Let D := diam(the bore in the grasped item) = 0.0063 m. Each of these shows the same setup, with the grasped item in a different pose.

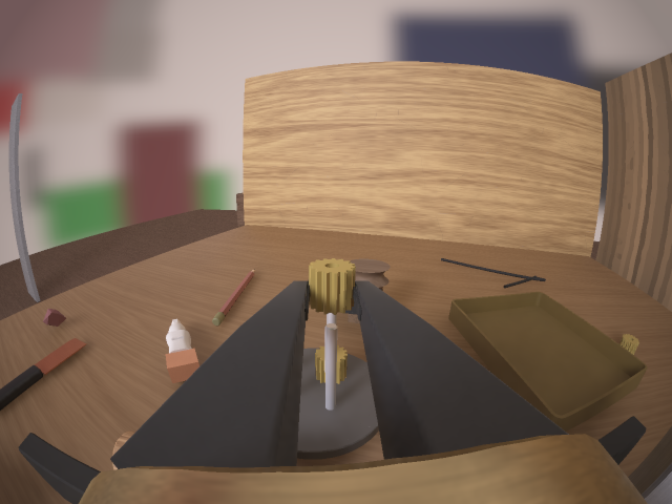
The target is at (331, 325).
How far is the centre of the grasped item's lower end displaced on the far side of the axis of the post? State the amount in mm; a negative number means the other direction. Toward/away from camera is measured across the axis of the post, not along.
0.0
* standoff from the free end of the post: 11.7 mm

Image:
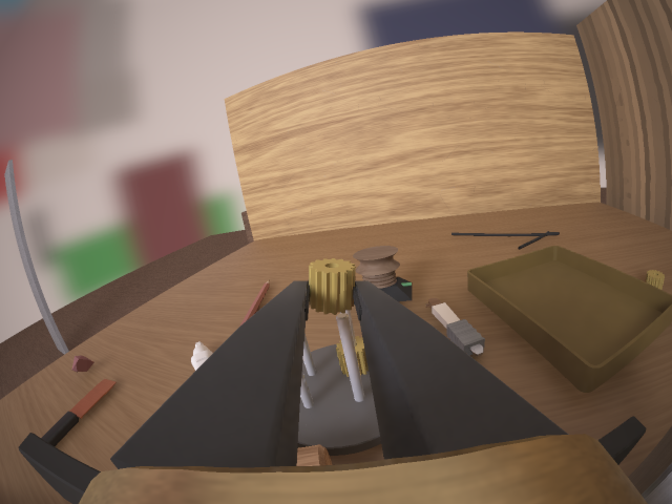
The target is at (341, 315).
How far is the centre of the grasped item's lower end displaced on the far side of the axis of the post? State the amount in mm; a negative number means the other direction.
-0.3
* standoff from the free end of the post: 7.1 mm

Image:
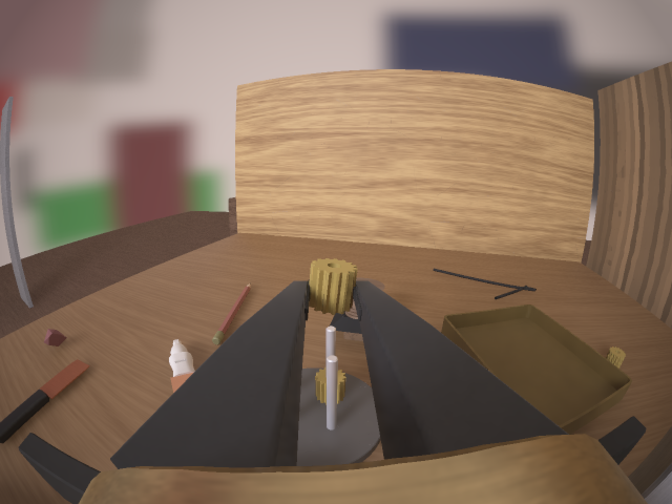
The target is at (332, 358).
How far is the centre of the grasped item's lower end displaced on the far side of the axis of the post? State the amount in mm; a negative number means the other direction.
-0.4
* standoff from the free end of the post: 32.0 mm

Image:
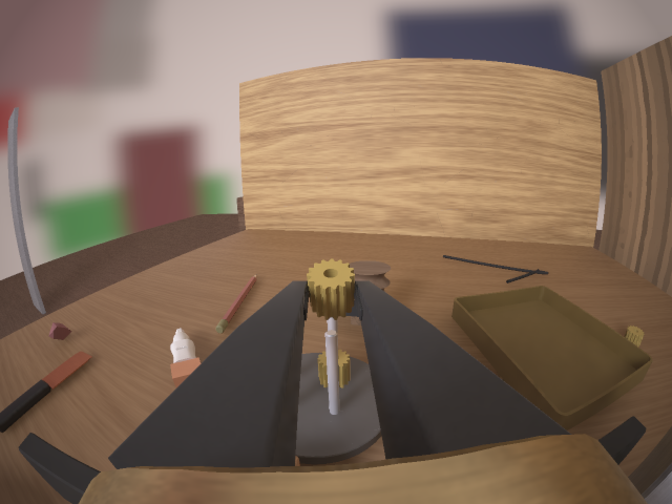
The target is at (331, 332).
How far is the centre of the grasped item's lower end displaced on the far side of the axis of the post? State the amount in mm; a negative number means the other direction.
3.7
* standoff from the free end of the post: 13.6 mm

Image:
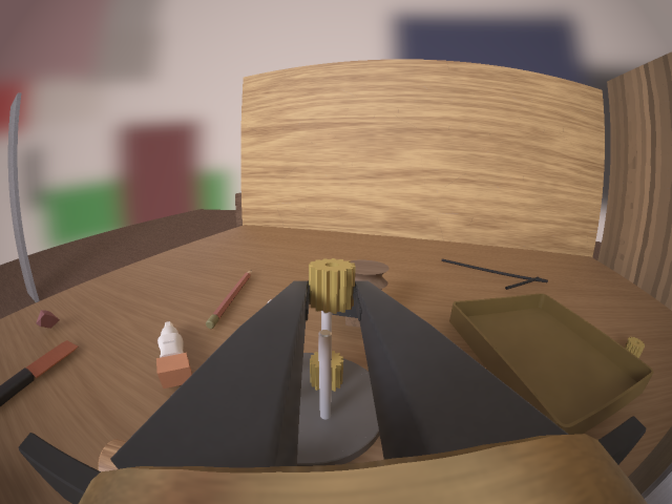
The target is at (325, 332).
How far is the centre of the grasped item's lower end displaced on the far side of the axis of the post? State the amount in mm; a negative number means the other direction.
8.5
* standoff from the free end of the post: 10.2 mm

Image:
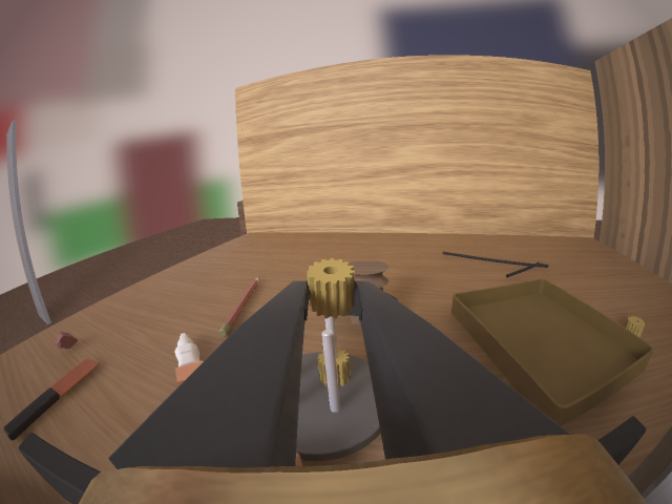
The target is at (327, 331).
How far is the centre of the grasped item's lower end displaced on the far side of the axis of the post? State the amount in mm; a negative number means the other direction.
-1.0
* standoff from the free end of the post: 15.8 mm

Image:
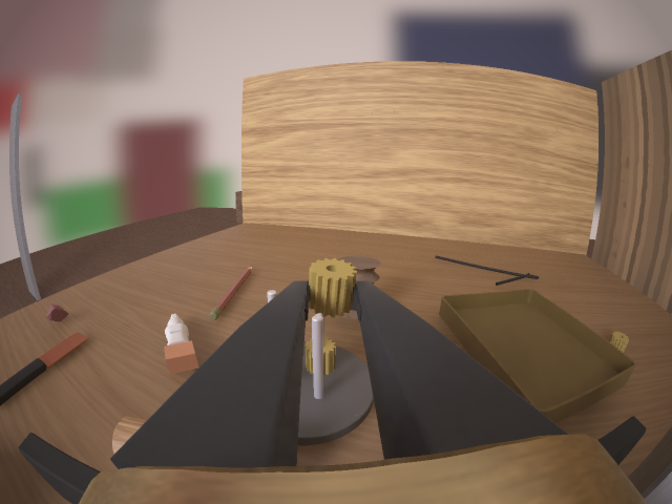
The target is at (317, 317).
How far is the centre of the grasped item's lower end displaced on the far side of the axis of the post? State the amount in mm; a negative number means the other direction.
-8.7
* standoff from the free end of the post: 12.2 mm

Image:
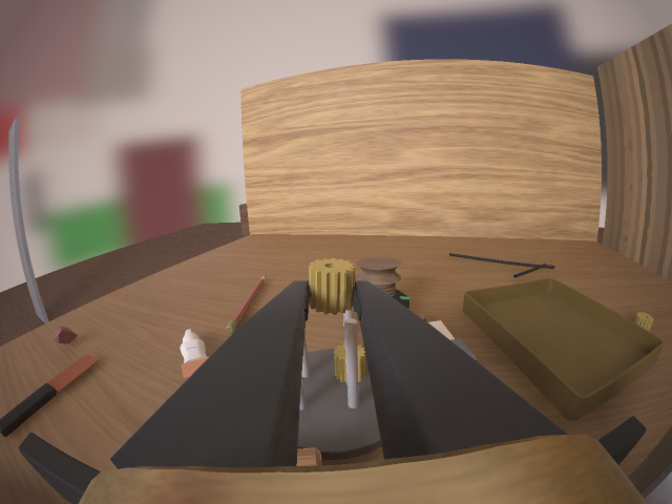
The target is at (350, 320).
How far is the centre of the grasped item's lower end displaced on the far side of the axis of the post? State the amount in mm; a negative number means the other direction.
0.2
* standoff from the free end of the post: 9.2 mm
